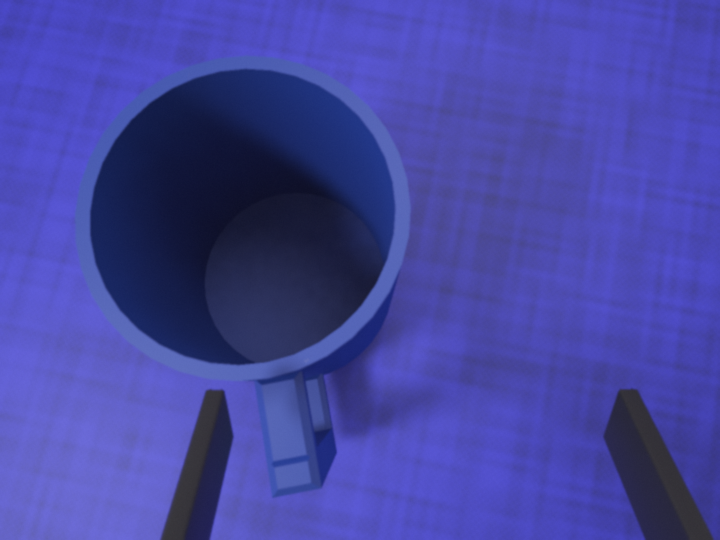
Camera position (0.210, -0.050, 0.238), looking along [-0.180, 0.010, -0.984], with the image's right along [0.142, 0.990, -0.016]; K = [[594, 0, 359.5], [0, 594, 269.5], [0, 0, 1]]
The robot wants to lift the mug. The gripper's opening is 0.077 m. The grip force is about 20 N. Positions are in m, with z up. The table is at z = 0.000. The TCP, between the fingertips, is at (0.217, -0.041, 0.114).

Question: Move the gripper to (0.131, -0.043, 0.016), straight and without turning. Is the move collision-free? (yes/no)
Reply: no

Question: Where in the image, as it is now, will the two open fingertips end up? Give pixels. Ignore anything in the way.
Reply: (260, 176) and (456, 175)

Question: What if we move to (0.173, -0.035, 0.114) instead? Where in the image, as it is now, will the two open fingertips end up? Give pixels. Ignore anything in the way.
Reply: (236, 200) and (590, 198)

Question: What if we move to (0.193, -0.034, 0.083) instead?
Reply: (273, 308) and (566, 307)

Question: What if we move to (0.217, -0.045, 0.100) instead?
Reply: (226, 410) and (565, 410)

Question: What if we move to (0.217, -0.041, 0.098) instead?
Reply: (246, 407) and (581, 407)

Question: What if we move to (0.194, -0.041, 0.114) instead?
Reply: (219, 299) and (584, 298)

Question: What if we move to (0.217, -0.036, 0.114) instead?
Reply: (253, 407) and (631, 407)
